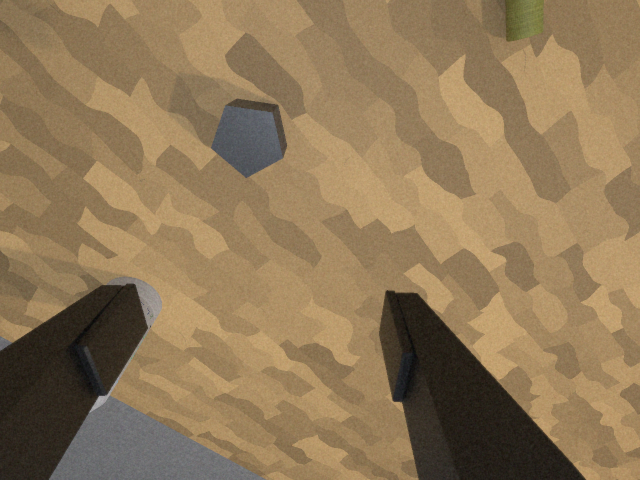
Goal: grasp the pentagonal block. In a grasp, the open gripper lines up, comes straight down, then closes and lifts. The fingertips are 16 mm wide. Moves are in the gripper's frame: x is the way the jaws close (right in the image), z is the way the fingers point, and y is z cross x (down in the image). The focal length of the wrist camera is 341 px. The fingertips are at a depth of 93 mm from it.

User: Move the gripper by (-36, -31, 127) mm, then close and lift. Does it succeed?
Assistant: Yes

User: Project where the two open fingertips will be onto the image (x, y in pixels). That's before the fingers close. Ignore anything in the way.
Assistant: (169, 108) and (287, 112)

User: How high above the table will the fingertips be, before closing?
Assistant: 12 mm

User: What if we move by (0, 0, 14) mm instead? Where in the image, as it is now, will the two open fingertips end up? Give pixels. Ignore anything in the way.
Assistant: (163, 277) and (374, 282)

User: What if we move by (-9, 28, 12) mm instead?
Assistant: (152, 346) and (341, 351)

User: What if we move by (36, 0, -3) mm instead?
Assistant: (274, 316) and (516, 322)

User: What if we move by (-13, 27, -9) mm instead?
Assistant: (104, 398) and (329, 403)
